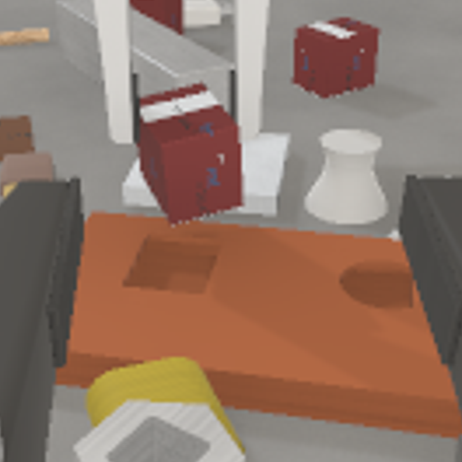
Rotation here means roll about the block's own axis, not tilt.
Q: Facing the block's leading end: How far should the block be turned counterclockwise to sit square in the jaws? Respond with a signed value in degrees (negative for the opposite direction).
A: 19

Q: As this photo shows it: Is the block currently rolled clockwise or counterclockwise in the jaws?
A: Counterclockwise
